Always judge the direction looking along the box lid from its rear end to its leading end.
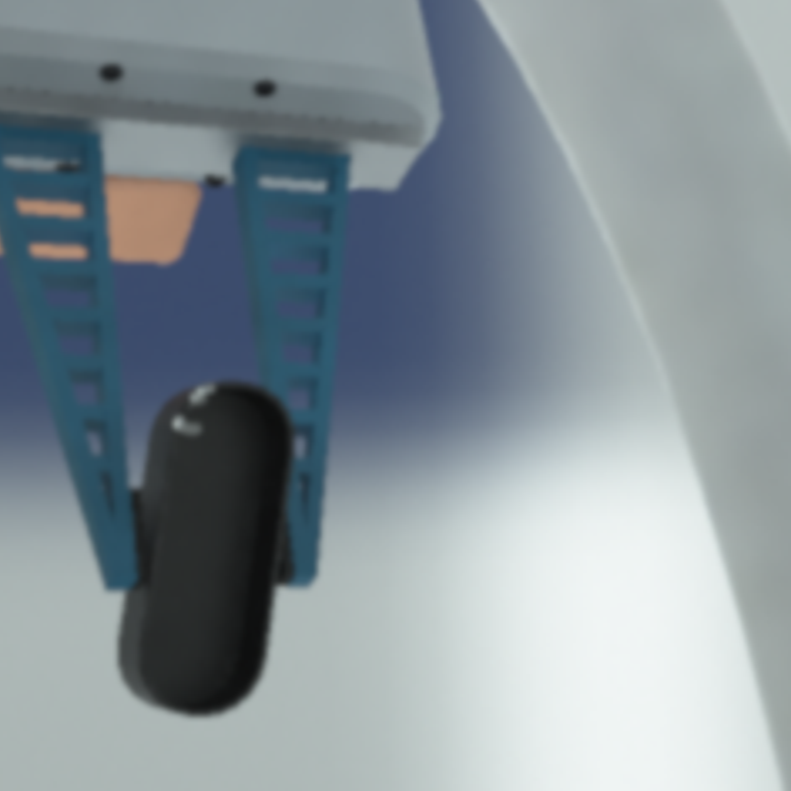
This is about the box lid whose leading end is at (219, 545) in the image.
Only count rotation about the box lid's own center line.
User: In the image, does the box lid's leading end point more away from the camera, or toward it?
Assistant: Toward
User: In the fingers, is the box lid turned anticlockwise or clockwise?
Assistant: Anticlockwise
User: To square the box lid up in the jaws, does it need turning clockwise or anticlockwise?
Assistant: Clockwise
